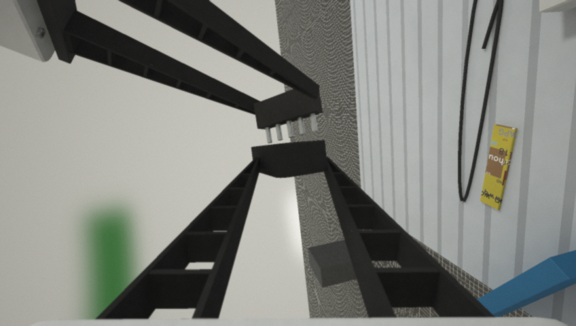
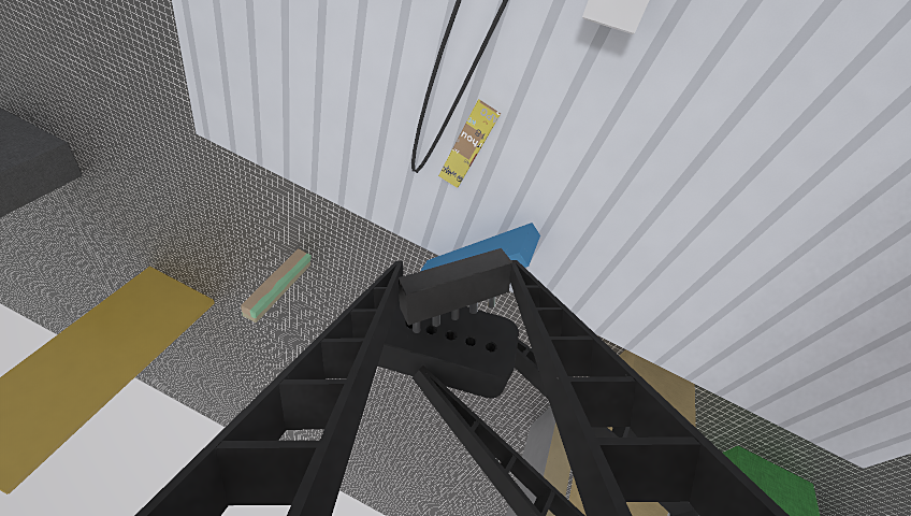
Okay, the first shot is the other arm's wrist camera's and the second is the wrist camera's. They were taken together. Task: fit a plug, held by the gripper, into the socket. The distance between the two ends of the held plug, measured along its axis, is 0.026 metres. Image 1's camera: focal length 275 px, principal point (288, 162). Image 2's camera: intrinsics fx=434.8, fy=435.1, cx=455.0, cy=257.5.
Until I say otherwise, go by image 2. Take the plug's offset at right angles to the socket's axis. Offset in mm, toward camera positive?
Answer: -6 mm
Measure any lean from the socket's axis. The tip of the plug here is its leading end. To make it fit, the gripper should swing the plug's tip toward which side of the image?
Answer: Left
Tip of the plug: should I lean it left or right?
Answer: Left.
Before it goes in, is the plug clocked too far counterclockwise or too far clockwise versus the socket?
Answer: counterclockwise
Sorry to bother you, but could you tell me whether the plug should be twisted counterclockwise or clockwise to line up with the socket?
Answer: Clockwise
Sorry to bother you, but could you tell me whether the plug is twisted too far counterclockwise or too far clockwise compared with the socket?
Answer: Counterclockwise
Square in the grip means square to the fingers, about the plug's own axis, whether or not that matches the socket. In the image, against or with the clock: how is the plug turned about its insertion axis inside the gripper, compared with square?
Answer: against the clock
